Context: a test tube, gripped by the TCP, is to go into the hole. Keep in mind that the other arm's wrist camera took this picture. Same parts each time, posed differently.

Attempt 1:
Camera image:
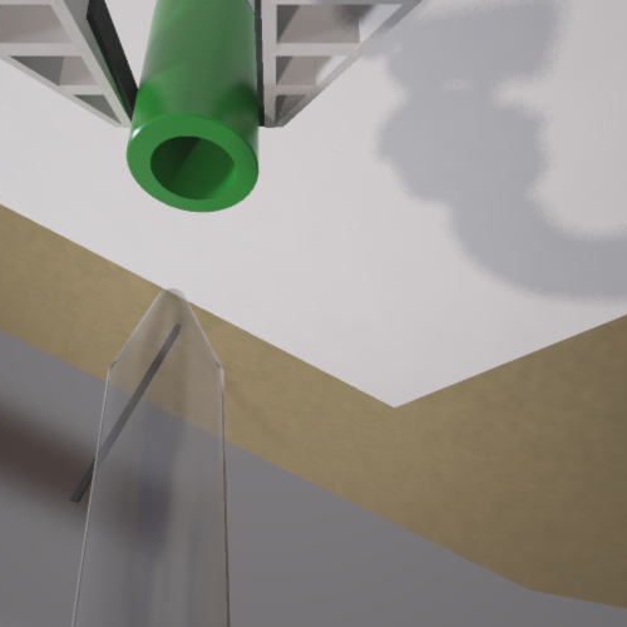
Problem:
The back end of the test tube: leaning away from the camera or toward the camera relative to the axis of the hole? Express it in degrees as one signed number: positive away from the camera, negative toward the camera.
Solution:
-9
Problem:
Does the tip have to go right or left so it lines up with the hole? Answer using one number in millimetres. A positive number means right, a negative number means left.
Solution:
2

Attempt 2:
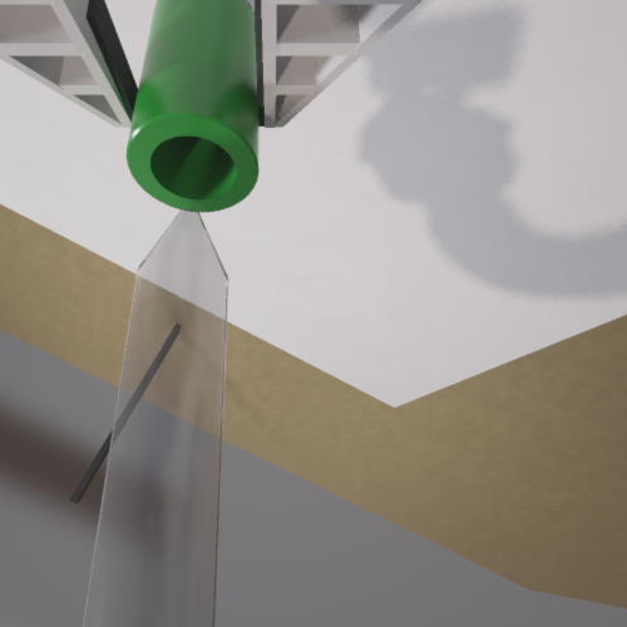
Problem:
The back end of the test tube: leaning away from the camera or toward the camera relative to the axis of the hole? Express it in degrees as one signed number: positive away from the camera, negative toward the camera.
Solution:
0
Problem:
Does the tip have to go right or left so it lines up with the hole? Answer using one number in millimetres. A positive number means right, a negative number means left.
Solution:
0

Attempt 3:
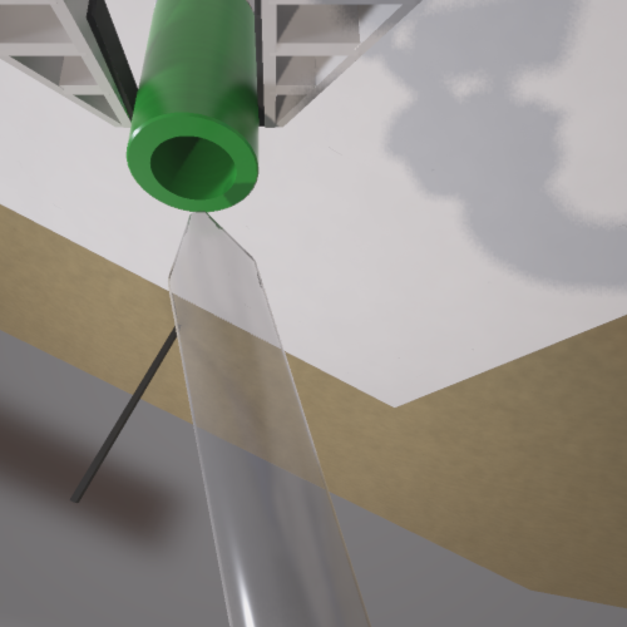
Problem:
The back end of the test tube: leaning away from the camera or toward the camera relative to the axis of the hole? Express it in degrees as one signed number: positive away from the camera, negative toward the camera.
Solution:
-6
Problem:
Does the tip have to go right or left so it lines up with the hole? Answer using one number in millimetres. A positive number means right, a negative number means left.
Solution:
-2

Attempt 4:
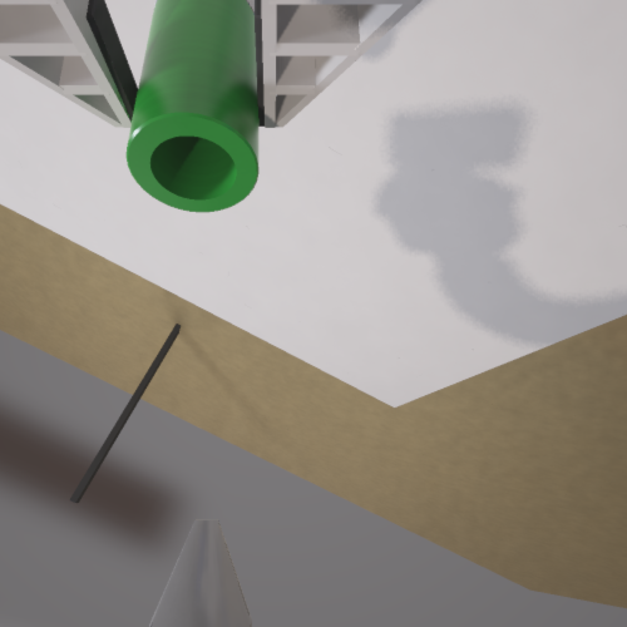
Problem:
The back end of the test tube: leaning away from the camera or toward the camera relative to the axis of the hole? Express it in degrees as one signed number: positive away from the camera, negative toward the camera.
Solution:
2
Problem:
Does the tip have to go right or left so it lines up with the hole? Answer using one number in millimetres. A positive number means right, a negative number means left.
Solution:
-6

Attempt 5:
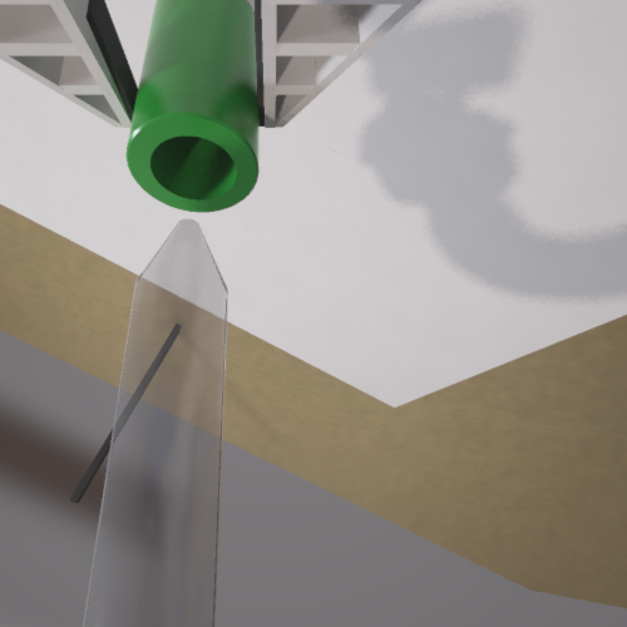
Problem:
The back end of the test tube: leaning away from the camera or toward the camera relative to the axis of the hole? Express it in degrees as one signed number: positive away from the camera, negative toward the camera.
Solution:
0
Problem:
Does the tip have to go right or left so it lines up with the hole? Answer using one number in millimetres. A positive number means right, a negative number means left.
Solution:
0

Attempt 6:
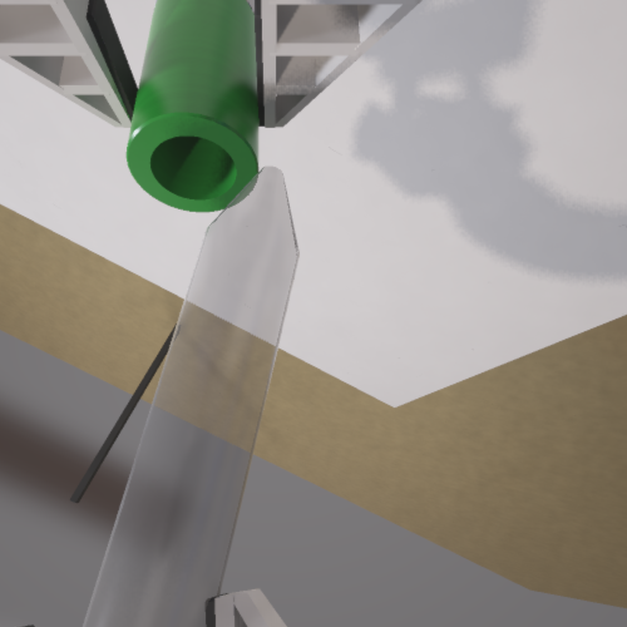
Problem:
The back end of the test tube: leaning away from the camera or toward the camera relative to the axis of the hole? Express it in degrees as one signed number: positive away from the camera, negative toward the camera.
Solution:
11
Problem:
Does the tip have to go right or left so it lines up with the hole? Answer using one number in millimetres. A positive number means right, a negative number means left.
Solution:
-14

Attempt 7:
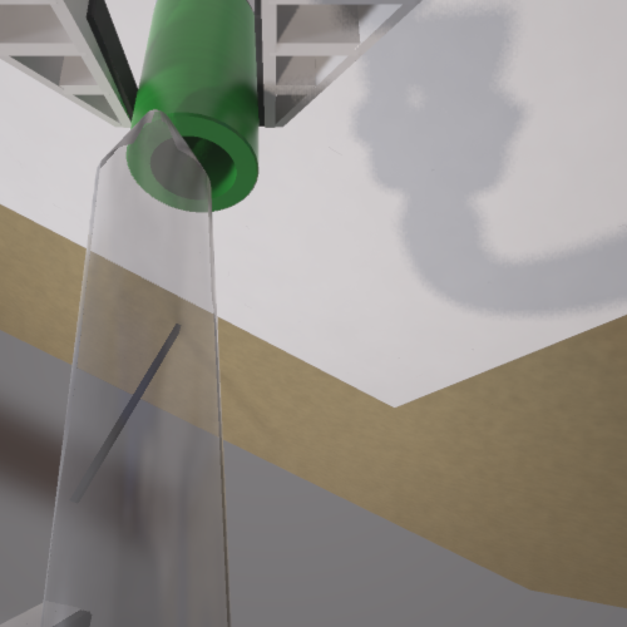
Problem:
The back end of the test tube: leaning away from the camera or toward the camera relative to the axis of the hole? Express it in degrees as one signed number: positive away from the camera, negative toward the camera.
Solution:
-2
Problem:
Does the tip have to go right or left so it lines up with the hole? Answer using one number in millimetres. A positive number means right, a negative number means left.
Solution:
7

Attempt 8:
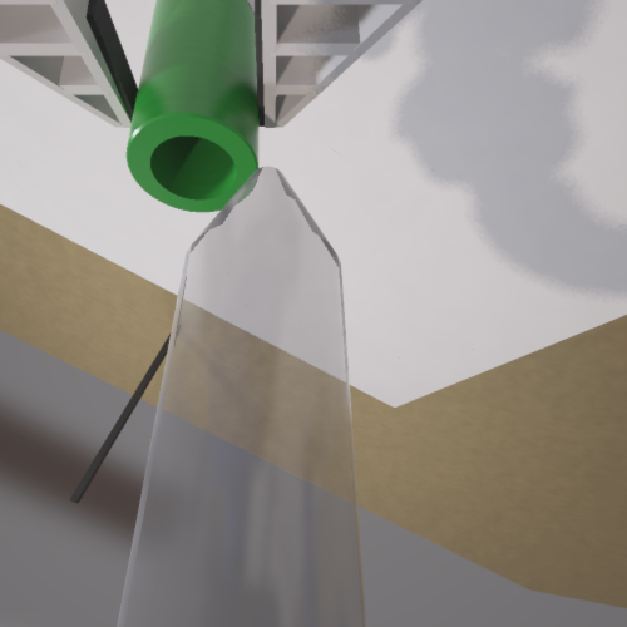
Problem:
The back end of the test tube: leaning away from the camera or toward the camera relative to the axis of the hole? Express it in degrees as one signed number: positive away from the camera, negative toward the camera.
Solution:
-5
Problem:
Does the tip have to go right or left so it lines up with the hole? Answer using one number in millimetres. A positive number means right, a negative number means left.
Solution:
-11
